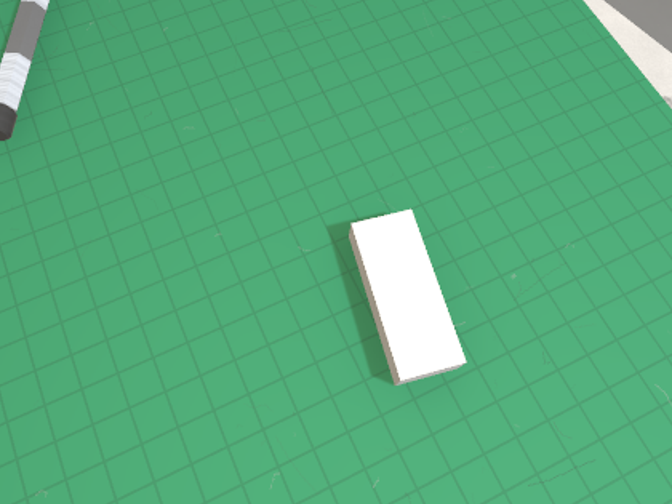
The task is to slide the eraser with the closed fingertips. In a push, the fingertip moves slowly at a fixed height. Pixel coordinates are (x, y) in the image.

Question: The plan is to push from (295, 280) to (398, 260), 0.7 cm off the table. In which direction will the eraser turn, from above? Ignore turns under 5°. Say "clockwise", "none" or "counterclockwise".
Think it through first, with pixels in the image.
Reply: In the image, it goes mostly right.
The center of mass is at (403, 294).
The push's line passes above the center of mass.
Pushing right, above the center of mass, turns it clockwise.
Answer: clockwise
